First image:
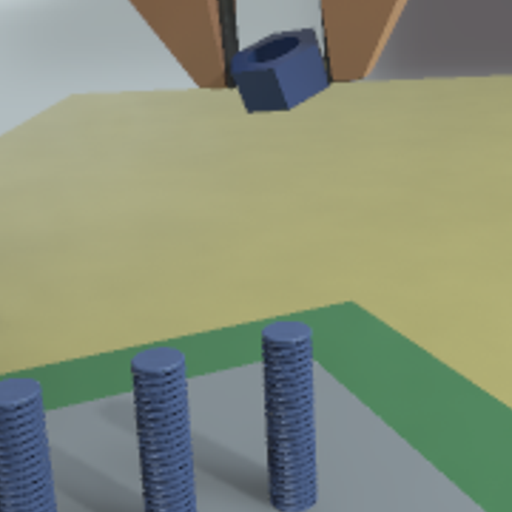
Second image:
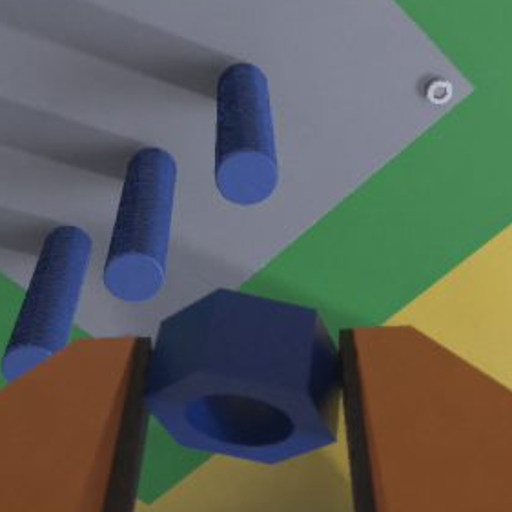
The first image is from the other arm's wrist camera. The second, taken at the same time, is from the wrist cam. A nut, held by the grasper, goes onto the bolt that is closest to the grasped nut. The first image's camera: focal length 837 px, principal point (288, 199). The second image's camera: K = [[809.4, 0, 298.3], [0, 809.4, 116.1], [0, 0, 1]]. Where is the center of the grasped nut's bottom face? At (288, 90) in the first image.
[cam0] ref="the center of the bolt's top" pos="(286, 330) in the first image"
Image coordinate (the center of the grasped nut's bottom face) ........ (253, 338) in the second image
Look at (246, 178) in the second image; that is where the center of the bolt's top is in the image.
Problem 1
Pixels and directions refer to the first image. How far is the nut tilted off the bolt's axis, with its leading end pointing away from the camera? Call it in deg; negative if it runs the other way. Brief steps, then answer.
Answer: If it were straight, the nut would be seen about 83° from end-on
It's seen about 68° from end-on
Its back end leans 83 - 68 = 15° toward the camera, so its leading end points away from the camera
Answer: +15
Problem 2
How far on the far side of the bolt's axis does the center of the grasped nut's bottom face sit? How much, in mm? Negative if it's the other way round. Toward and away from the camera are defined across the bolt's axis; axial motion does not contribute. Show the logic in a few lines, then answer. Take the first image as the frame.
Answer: The first image: leading end at (288, 90), bolt at (286, 330)
The second image: leading end at (253, 338), bolt at (246, 178)
Let g be the gap along the axis, d the offset away from the first image's camera, and s the offset to the right in the first image
s ≈ 2.3 mm
In the first image it looks 44.1 mm out along the axis: 0.92 g + 0.4 d = 44.1
In the second image it looks 15.8 mm out along the axis: 0.49 g - 0.83 d - 0.28 s = 15.8
Solving: g = 45.0 mm, d = 6.8 mm
Answer: +6.8
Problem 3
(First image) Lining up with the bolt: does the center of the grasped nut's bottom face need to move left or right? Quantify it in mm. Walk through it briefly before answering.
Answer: Leading end at (288, 90), bolt at (286, 330)
Gap along the axis ≈ 45.1 mm
Pushed straight on, it lands at (297, 316)
Its miss has a component of 11.5 px right
Scale that way ≈ 5.09 px/mm
Offset = 11.5 / 5.09 = 2.3 mm
Answer: 2.3 mm left
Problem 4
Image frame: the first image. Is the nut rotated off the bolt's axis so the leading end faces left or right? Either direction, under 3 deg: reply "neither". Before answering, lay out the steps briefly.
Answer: Leading end at (288, 90)
10 mm back along its center line: (270, 42)
If it were straight, that would be at (286, 36)
The difference has a component of 16.1 px left
At about 5.49 px/mm, that's 16.1 / 5.49 = 2.9 mm
Its back end leans asin(2.9 / 10) = 17° that way, so its leading end points right
Answer: right
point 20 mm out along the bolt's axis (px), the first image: (282, 230)
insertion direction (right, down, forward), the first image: [0.04, 0.97, 0.25]
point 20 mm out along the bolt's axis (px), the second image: (250, 253)
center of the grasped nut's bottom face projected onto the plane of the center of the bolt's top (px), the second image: (244, 137)
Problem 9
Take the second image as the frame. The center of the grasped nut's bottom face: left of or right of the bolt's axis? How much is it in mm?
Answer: 0.0 mm
